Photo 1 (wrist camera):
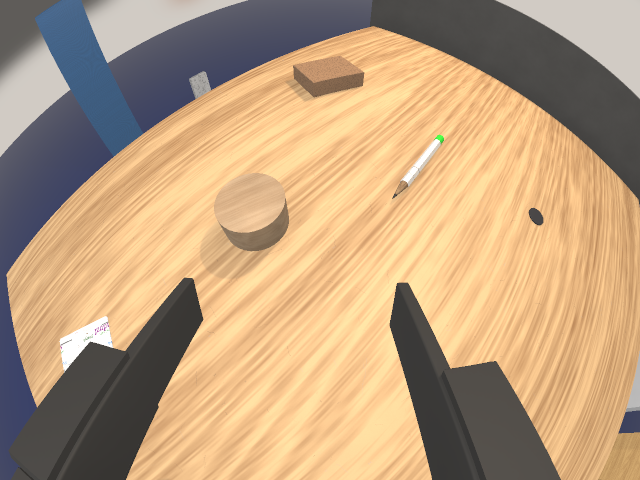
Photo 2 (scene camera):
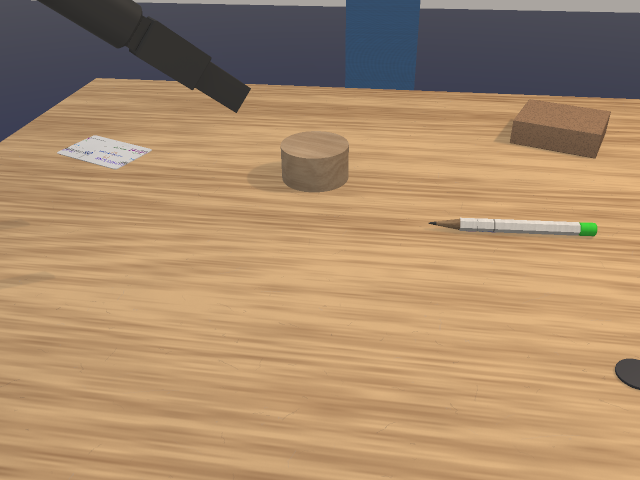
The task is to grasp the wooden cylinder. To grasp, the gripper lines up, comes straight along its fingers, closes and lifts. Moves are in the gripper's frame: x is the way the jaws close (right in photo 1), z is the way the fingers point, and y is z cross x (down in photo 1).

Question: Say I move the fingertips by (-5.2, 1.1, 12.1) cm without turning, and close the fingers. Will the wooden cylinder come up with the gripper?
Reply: No

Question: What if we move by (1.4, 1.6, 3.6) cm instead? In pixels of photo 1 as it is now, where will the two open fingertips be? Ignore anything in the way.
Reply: (258, 287) and (399, 288)

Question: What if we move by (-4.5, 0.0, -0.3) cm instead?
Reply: (108, 293) and (263, 309)

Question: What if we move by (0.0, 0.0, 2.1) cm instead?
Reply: (216, 274) and (382, 277)

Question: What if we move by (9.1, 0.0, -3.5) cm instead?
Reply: (485, 371) and (610, 332)
